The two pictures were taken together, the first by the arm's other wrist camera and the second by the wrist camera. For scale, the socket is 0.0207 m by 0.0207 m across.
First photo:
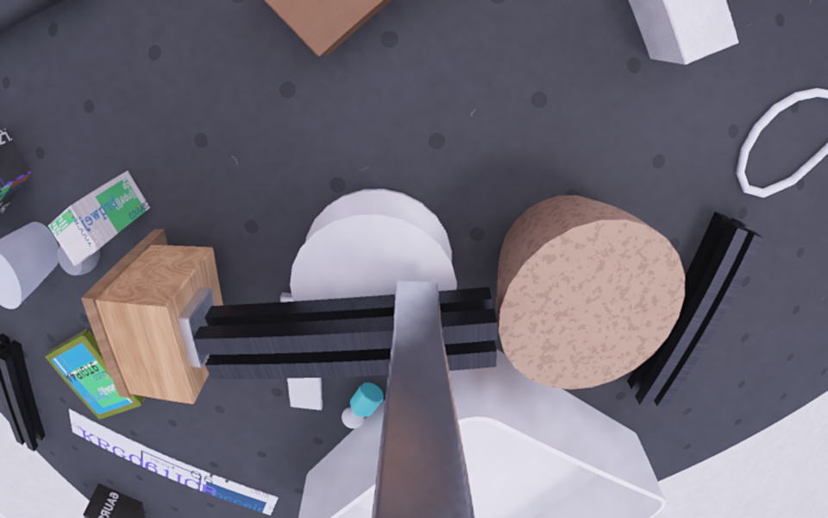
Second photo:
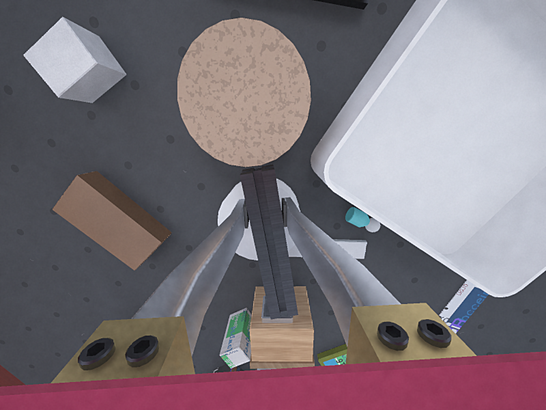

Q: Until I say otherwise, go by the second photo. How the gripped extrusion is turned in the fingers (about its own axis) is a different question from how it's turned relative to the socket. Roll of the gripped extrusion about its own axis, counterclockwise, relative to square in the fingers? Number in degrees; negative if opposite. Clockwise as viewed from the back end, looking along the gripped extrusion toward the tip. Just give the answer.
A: 0

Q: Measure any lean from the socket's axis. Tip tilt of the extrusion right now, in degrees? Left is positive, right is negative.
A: -8°

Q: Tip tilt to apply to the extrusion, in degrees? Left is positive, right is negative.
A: +8°

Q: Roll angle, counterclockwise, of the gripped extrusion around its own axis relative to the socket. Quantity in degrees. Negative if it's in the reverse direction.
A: 4

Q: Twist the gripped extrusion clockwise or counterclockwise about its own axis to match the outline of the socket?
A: Clockwise

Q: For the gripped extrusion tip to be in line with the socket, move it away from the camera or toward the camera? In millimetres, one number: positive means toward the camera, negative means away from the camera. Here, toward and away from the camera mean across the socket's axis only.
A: -3.3

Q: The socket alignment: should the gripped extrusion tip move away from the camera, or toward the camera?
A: Away

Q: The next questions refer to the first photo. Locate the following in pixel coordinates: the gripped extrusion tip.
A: [210, 342]

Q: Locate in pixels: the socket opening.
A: [205, 327]

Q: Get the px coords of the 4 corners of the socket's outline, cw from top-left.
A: [210, 290], [219, 333], [201, 364], [190, 320]

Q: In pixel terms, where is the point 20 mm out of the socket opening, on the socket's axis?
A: [253, 331]

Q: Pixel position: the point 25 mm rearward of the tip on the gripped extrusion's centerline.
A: [269, 340]

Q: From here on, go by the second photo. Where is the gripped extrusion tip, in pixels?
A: [283, 306]

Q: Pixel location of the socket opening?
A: [277, 306]

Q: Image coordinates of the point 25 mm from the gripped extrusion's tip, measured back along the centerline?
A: [278, 279]

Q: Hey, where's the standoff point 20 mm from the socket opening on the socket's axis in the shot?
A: [276, 284]

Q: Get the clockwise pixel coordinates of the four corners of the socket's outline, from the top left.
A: [264, 296], [289, 296], [291, 316], [263, 316]

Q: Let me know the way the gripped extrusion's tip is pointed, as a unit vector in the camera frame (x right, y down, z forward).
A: [0.16, 0.93, 0.32]

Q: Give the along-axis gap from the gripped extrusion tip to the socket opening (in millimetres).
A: 2.5 mm

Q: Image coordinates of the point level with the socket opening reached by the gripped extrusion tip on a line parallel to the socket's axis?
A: [283, 309]

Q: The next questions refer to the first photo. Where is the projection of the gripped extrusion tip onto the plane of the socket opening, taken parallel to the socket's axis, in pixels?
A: [205, 341]
